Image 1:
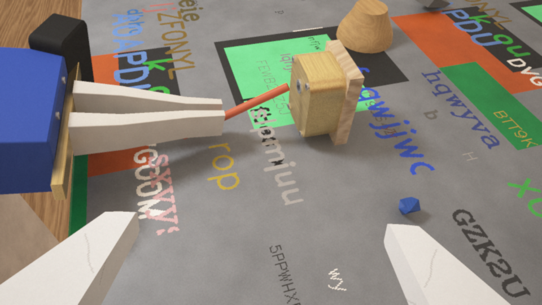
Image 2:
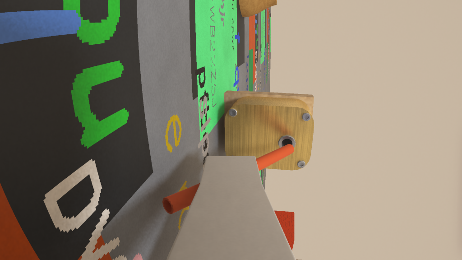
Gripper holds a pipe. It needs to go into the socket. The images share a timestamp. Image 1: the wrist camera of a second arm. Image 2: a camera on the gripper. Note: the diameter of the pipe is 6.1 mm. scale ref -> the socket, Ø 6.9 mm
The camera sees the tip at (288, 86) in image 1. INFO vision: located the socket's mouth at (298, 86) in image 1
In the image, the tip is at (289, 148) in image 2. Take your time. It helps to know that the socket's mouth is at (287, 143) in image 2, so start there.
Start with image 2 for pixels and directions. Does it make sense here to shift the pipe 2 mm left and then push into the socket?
Not yet. Swing the pipe's back end 27° right and 9° away from the camera, pivoting on its tip. Then make that move, and slide it straight in.

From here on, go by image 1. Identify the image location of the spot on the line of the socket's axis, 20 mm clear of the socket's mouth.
(271, 90)

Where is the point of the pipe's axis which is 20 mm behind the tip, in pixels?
(263, 98)

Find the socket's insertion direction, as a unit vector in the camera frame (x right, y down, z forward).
[0.97, -0.16, 0.19]

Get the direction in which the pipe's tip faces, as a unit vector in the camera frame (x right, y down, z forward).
[0.89, -0.38, -0.25]

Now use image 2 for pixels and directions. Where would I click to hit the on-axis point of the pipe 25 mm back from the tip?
(268, 159)

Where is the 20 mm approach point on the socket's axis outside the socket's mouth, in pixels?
(287, 157)

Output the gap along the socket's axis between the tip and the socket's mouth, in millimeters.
8

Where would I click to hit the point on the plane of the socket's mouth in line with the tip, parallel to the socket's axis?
(289, 144)

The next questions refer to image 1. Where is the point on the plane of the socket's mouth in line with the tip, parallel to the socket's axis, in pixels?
(298, 85)

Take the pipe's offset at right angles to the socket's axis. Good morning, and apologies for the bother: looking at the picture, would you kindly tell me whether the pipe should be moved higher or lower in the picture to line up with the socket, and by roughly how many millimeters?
Lower, by 1 mm

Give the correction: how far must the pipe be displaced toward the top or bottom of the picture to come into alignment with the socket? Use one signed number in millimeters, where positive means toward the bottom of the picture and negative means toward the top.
+1 mm
